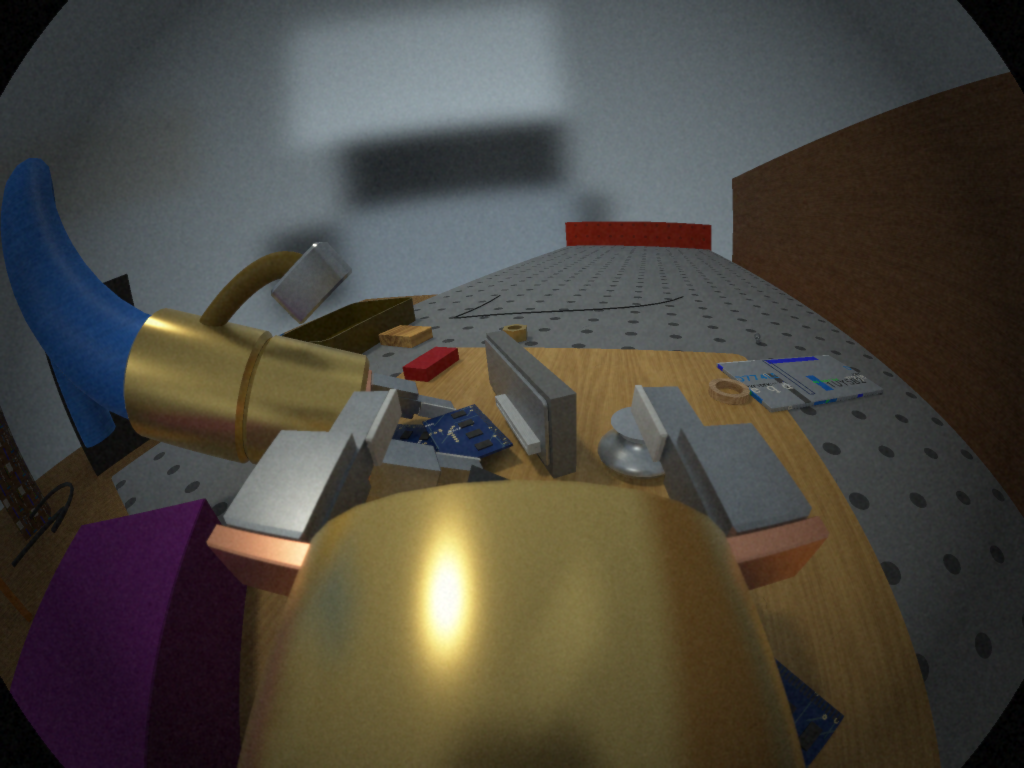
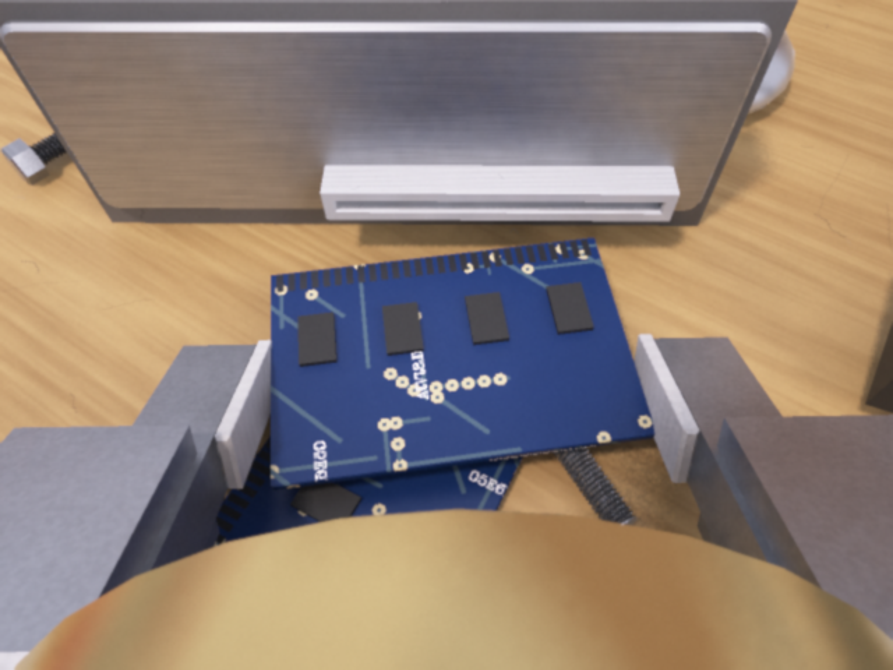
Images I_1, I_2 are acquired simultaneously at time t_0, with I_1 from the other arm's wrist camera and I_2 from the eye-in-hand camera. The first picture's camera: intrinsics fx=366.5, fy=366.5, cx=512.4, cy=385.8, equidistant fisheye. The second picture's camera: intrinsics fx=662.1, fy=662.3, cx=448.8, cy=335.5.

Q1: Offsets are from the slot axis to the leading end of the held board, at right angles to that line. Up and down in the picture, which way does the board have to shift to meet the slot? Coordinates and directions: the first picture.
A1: Down
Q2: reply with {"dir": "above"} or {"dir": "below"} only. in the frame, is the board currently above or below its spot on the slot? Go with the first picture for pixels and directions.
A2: {"dir": "above"}
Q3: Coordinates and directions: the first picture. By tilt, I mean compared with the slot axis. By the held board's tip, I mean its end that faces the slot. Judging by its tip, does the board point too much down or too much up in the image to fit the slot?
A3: up
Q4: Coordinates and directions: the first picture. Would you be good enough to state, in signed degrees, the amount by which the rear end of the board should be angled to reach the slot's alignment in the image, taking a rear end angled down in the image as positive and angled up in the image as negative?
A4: -6°
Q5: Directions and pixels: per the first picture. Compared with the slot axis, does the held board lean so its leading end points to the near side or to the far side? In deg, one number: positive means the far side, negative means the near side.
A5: 7
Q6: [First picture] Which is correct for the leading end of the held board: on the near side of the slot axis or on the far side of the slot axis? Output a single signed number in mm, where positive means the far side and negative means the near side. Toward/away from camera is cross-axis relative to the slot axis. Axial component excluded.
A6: 11.7
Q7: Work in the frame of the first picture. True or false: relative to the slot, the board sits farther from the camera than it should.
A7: True
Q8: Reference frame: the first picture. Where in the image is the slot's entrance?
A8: (509, 422)
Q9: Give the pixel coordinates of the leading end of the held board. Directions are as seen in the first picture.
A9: (492, 422)
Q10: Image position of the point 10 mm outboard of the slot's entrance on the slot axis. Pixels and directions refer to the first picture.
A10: (493, 426)
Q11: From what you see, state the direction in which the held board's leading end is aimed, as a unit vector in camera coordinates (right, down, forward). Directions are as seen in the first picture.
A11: [0.88, -0.29, 0.37]
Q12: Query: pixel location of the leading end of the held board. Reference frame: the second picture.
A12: (434, 258)
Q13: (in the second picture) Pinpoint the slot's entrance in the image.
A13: (498, 207)
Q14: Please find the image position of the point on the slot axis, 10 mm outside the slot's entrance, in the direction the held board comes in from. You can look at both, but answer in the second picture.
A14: (499, 250)
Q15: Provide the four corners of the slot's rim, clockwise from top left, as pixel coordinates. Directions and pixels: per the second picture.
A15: (336, 202), (661, 203), (658, 212), (338, 210)
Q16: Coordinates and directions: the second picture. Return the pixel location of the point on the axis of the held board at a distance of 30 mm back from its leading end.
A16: (459, 411)
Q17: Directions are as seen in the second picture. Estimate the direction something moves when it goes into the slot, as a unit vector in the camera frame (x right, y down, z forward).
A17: [0.02, -0.84, 0.54]
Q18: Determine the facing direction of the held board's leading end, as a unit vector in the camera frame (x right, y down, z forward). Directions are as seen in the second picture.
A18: [-0.14, -0.85, 0.51]
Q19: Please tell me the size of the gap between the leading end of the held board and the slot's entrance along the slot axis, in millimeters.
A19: 8.4 mm
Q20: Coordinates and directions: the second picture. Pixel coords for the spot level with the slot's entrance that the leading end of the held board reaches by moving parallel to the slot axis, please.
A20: (436, 222)
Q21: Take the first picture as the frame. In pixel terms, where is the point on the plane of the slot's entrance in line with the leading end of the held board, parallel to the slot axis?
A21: (505, 419)
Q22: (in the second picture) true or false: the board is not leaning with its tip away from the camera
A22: true
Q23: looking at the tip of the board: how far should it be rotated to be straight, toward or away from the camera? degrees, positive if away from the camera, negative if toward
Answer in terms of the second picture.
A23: +2°
